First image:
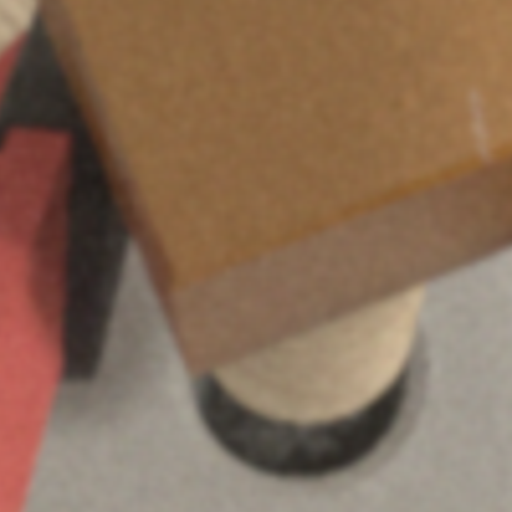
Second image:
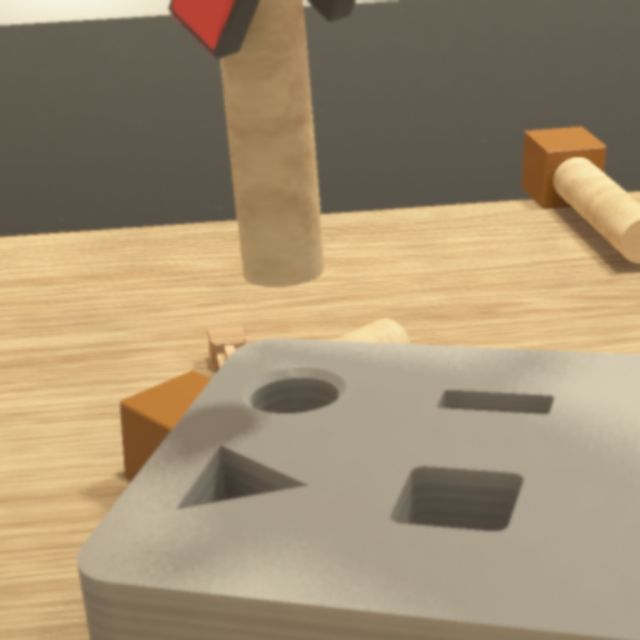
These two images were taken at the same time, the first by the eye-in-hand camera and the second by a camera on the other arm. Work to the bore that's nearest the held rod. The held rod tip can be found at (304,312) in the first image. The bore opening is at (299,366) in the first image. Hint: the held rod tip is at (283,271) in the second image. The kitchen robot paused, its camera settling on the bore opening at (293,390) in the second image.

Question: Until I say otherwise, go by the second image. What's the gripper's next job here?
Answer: It's lined up and straight, so slide it straight in.
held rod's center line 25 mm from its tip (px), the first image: (306,249)
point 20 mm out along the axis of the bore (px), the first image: (299,327)
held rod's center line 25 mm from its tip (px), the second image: (272,154)
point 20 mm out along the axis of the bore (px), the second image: (285,303)
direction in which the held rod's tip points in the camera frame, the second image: [0.11, 0.91, 0.41]
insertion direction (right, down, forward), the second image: [0.11, 0.91, 0.41]
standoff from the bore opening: 27 mm
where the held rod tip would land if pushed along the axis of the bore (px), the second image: (294,389)
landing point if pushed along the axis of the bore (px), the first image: (303,366)
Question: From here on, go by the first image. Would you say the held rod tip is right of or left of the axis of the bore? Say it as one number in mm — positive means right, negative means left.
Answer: 0
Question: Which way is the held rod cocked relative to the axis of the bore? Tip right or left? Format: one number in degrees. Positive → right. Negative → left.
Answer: 0
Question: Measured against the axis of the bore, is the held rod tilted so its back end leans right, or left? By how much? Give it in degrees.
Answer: 0°
